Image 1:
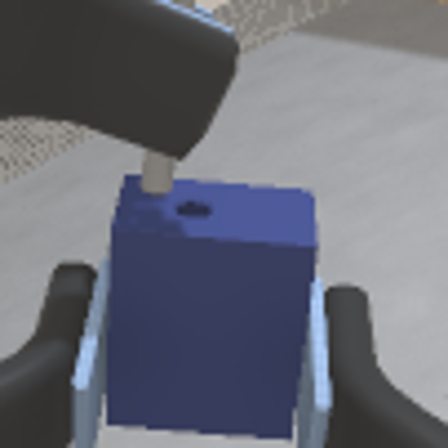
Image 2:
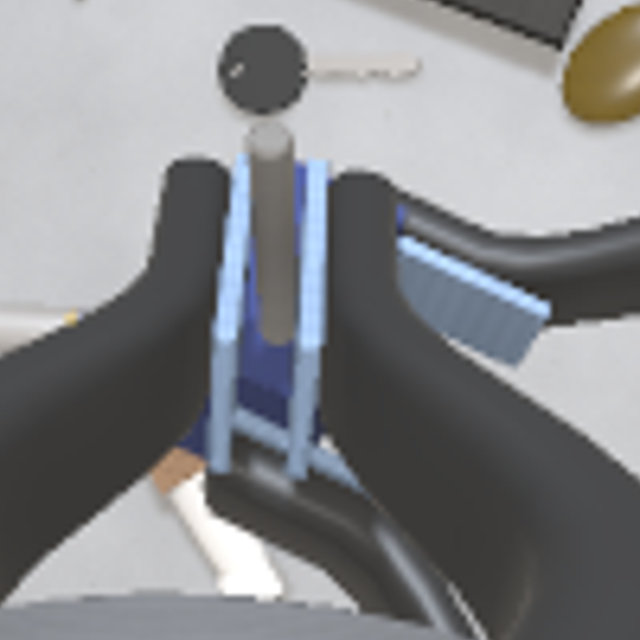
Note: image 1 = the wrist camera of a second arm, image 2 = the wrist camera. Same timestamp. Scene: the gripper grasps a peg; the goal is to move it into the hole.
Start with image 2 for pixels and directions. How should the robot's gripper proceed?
Tilt the peg's back end 4° to the right and 5° toward the viewer, pivoting on its tip. Move the peg 5.8 mm away from the viewer. Then slide it straight in.
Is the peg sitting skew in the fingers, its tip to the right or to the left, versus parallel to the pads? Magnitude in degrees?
4° right
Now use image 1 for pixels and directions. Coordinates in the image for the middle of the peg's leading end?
(155, 190)
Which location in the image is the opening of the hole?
(193, 207)
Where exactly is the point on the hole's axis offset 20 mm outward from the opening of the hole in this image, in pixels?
(203, 76)
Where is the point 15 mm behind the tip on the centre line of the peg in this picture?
(168, 86)
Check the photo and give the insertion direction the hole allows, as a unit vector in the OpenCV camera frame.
[-0.09, 0.91, 0.40]
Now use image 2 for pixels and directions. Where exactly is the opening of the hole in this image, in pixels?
(282, 297)
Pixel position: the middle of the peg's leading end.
(280, 329)
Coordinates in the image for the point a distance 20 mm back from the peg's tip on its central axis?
(274, 231)
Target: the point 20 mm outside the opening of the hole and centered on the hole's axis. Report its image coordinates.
(290, 213)
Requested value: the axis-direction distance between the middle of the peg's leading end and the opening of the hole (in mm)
3.4
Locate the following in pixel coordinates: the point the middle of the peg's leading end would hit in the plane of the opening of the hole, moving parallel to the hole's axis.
(278, 342)
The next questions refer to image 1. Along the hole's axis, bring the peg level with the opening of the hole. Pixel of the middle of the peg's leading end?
(154, 211)
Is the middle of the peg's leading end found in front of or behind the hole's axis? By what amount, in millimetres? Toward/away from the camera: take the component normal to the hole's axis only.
1.9 mm in front
